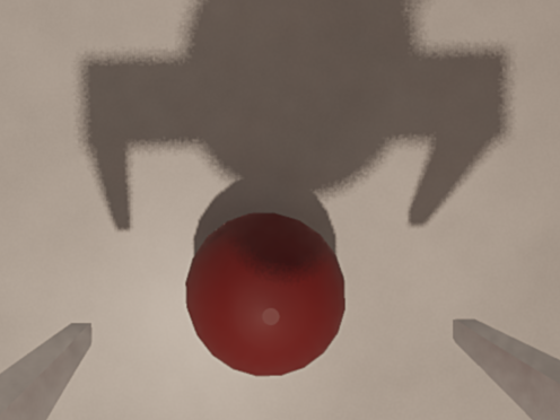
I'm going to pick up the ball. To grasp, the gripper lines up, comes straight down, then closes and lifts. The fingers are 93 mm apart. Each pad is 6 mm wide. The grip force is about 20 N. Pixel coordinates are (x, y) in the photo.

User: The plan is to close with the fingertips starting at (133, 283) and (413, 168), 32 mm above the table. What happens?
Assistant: A finger catches its edge, and pushes it aside.
